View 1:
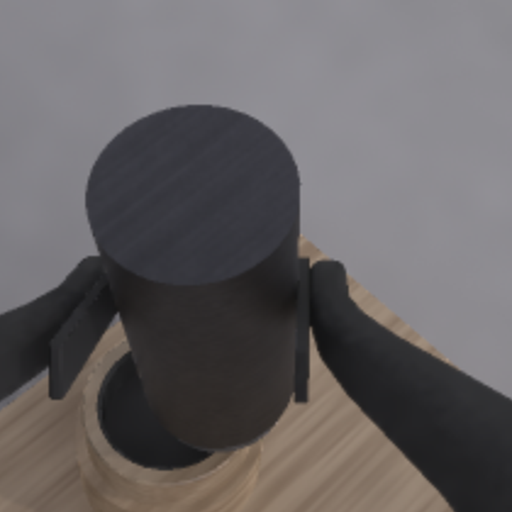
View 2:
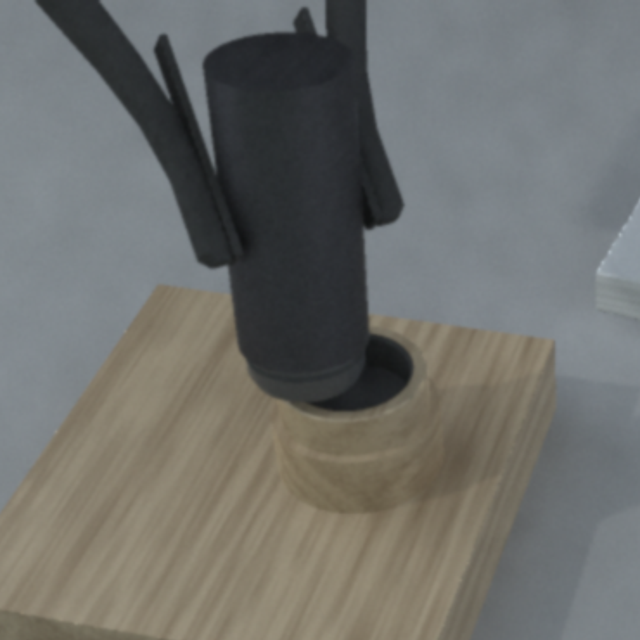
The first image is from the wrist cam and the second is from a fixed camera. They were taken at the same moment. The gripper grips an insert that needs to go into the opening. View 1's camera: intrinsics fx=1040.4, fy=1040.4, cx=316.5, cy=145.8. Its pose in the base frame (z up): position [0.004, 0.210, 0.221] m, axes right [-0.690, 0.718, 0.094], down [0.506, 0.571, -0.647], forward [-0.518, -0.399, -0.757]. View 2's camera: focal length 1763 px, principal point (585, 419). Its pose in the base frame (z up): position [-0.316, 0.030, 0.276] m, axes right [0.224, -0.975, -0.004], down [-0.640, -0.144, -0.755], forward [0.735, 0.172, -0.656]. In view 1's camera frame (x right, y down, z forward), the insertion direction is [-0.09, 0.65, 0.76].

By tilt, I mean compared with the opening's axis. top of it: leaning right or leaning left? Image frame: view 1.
left
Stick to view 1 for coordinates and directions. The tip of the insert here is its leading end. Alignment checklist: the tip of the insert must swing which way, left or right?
left
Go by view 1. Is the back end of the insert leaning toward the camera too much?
Yes
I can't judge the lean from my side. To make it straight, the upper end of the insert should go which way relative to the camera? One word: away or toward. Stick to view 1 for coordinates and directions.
away
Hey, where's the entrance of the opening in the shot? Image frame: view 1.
(169, 401)
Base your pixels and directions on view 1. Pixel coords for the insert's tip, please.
(222, 392)
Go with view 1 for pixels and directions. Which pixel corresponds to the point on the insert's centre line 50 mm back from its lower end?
(203, 257)
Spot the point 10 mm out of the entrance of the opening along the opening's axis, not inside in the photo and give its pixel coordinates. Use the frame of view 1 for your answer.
(168, 375)
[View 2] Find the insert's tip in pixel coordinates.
(307, 373)
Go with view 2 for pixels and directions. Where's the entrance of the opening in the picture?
(350, 370)
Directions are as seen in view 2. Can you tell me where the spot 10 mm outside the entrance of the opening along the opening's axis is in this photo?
(346, 332)
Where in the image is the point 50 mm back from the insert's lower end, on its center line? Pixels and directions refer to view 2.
(286, 148)
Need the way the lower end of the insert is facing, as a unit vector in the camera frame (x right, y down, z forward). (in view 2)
[-0.01, 0.83, 0.56]
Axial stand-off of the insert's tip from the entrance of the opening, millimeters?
4 mm
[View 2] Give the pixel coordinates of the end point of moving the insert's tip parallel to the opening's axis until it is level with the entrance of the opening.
(309, 387)
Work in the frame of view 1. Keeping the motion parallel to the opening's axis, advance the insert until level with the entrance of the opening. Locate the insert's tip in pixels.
(222, 402)
